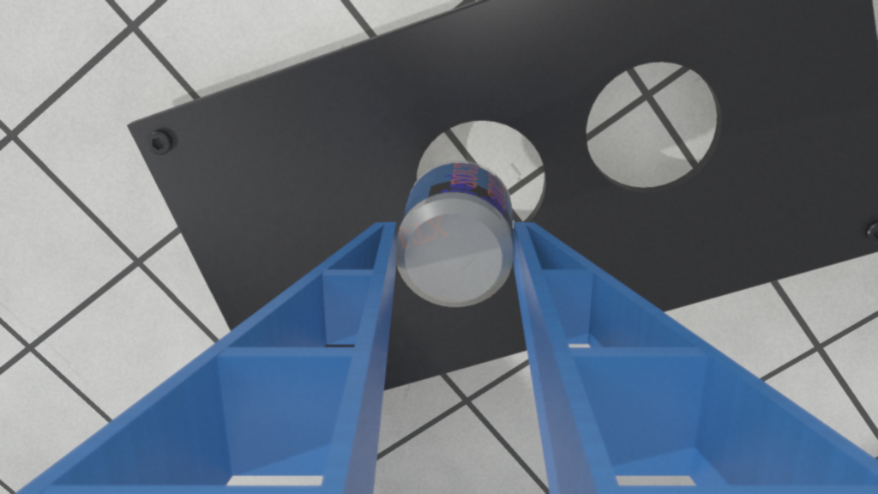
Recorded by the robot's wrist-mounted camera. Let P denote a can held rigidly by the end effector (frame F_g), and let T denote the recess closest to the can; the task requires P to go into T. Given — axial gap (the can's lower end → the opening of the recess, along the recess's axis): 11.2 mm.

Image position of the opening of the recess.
(480, 184)
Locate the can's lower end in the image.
(460, 206)
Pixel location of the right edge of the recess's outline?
(545, 182)
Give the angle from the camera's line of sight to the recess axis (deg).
19 deg
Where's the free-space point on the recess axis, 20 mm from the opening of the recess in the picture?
(482, 217)
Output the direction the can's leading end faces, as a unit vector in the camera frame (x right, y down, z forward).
[0.07, -0.40, 0.91]
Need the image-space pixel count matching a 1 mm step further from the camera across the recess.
4.4
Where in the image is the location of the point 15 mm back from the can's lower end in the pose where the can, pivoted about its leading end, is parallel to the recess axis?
(459, 234)
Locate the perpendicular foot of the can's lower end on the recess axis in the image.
(481, 202)
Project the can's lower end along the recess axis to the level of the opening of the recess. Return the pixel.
(460, 188)
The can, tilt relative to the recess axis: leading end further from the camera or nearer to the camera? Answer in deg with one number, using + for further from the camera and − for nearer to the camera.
0
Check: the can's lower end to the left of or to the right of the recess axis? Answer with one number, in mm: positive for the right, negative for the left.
-4.5
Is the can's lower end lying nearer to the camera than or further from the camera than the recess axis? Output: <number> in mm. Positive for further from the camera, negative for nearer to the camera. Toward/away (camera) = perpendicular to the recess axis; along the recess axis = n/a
0.8
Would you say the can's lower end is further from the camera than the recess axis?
yes
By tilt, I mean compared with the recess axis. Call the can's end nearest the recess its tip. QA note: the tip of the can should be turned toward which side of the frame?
Left
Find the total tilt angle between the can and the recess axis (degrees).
3 deg
